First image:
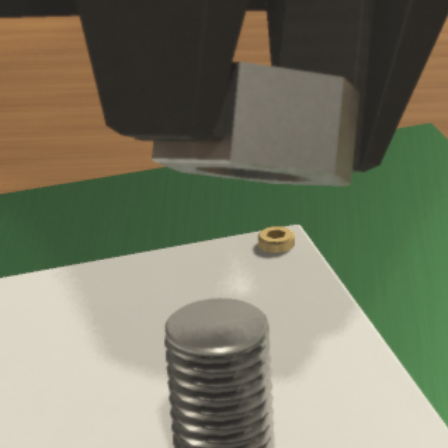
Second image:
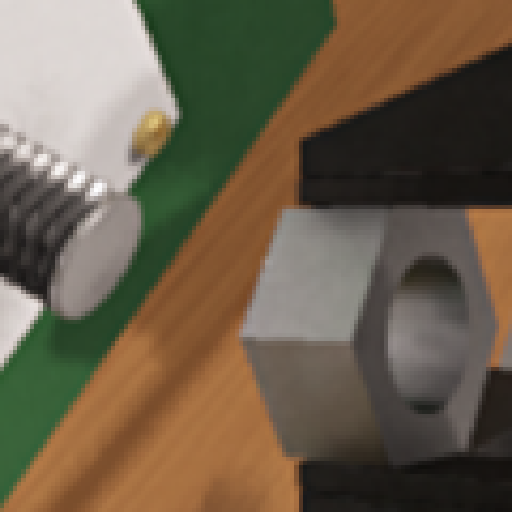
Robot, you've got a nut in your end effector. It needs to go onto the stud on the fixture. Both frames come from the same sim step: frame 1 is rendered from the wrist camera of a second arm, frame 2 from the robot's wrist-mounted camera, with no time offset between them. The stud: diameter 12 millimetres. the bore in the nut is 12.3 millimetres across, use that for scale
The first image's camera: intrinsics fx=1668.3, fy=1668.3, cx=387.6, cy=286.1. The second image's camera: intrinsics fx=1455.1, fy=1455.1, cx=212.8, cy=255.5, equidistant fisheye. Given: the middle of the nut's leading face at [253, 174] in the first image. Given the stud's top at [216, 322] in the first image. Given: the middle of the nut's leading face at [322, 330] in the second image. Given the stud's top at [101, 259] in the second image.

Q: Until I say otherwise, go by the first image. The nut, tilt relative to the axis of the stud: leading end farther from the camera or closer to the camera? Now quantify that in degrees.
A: 30° closer
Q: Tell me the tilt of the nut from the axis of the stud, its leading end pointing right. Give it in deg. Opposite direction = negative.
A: -9
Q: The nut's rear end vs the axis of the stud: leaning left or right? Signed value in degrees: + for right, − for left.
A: 9
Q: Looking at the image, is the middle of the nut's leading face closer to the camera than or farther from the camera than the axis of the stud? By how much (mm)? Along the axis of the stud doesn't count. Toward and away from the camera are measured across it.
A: 0.8 mm closer
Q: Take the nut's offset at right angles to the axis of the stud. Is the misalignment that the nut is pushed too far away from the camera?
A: No
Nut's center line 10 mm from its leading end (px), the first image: [262, 80]
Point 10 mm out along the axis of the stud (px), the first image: [211, 244]
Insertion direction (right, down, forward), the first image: [0.00, 0.87, 0.50]
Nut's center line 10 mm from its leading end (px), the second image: [428, 334]
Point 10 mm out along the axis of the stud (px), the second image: [199, 317]
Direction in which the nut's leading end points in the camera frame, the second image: [-0.77, 0.00, 0.63]
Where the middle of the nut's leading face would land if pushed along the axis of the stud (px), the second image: [137, 225]
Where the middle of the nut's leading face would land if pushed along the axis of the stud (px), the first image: [260, 323]
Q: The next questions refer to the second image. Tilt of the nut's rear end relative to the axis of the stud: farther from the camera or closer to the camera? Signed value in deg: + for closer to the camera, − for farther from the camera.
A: 23
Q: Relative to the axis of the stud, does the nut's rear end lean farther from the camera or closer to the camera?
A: Closer
